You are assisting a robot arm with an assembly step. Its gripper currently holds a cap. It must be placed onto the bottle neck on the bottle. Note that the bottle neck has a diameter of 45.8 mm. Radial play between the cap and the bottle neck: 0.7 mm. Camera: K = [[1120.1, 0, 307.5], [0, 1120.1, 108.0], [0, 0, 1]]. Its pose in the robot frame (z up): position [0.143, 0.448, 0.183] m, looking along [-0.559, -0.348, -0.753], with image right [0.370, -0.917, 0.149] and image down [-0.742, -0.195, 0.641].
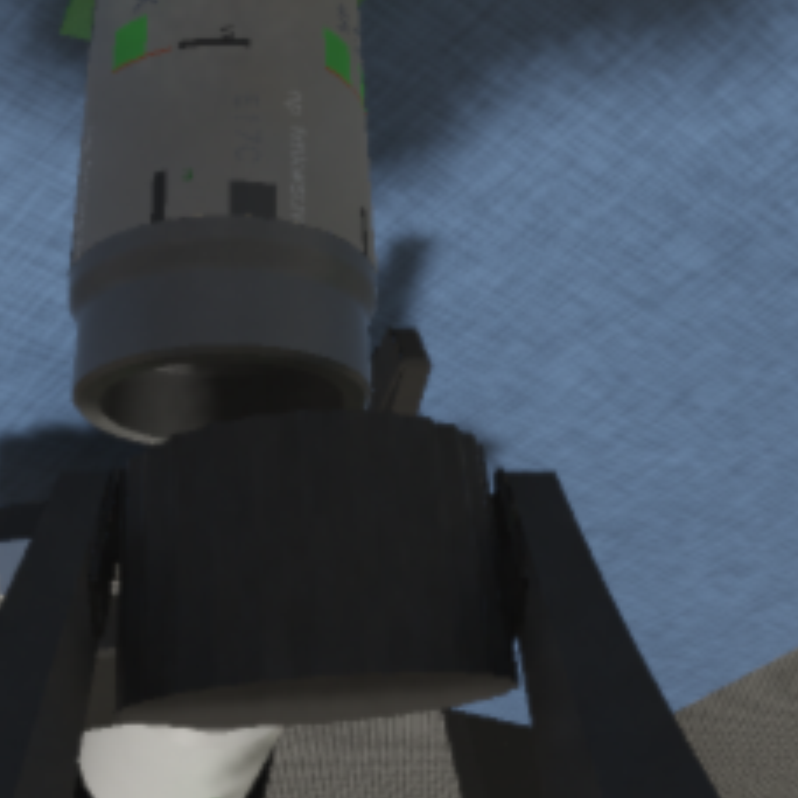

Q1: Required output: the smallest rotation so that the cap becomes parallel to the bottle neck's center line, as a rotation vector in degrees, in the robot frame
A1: [-2, -1, 0]
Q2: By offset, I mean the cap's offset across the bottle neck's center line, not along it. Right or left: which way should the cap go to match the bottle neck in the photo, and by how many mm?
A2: Left, 11.8 mm
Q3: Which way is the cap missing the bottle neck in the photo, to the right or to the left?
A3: It's missing it to the right.
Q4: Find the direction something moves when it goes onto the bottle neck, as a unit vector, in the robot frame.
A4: [0.30, 0.00, -0.95]
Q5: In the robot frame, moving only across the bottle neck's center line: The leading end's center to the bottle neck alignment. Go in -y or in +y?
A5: +y
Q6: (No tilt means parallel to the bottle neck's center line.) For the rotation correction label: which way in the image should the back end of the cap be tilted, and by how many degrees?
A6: Left, 2°
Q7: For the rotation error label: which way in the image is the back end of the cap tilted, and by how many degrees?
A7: Right, 2°
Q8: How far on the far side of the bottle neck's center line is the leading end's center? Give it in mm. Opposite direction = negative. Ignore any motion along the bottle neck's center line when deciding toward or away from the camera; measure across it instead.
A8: -8.1
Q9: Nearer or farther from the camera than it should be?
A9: nearer
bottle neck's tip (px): (222, 406)
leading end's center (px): (303, 470)
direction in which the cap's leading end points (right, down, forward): [-0.07, -0.83, 0.56]
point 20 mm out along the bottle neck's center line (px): (221, 543)
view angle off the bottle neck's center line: 71°
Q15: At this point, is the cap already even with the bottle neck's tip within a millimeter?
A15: no
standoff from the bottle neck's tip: 12.3 mm
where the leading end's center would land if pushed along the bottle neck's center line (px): (301, 386)
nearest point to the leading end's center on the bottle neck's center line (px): (222, 488)
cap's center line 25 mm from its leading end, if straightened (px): (309, 666)
